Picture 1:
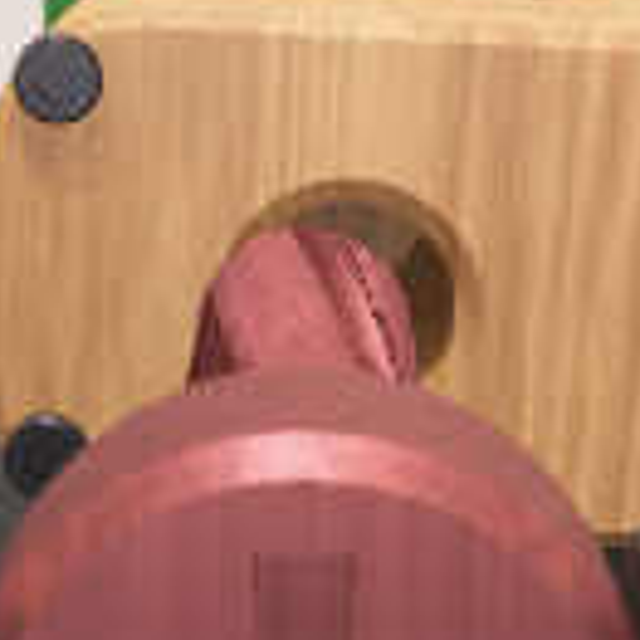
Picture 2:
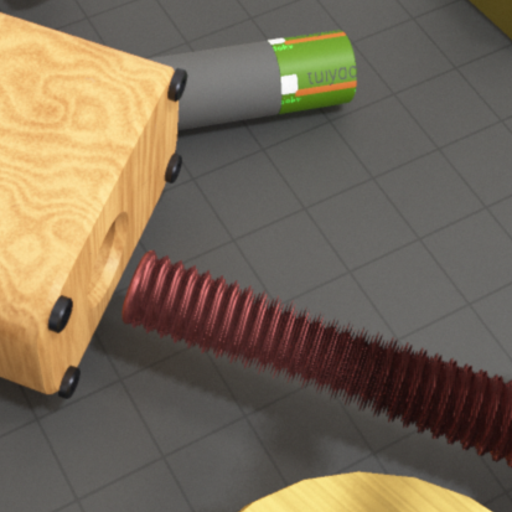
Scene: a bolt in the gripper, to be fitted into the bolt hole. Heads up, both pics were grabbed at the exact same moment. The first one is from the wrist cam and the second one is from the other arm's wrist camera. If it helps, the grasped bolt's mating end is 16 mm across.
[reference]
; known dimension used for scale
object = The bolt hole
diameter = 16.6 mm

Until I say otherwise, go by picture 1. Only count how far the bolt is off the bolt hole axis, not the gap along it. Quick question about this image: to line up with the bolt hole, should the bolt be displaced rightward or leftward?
It should be displaced rightward.
